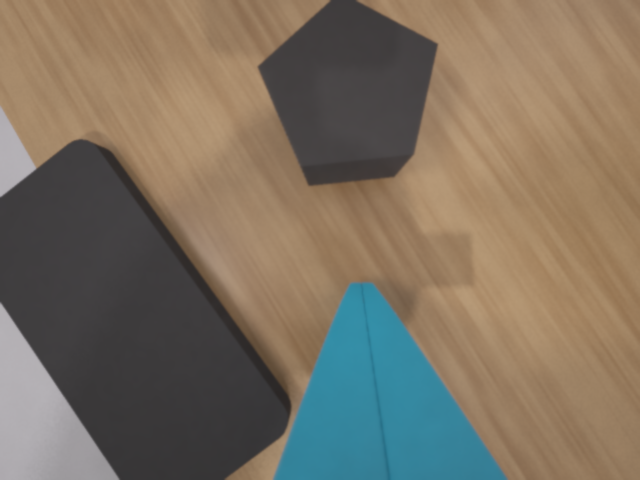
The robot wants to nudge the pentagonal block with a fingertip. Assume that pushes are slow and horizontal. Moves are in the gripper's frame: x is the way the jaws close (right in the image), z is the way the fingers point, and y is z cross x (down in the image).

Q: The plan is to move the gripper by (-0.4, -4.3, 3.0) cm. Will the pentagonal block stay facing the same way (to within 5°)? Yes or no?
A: Yes

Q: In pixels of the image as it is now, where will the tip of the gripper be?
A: (348, 149)

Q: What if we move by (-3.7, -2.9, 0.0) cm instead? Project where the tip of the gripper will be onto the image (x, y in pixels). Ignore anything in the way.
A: (250, 222)
